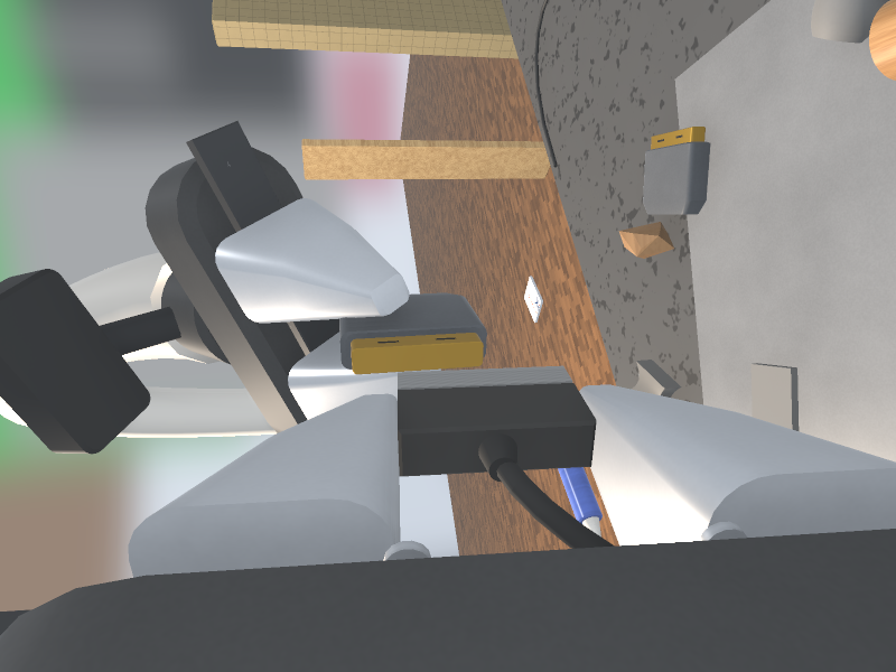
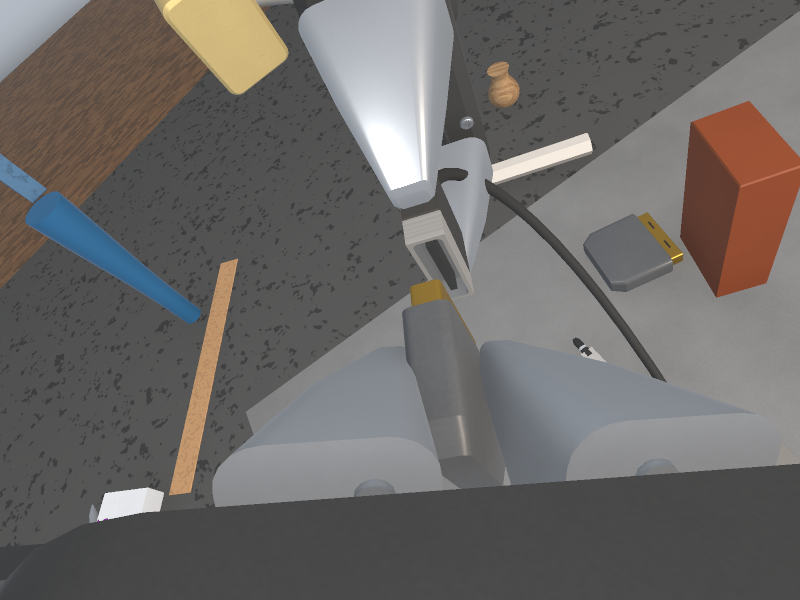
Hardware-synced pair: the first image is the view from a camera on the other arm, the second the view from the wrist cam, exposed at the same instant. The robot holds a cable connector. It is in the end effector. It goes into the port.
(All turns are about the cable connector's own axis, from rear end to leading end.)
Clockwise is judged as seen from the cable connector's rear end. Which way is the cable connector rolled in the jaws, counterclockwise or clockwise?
counterclockwise
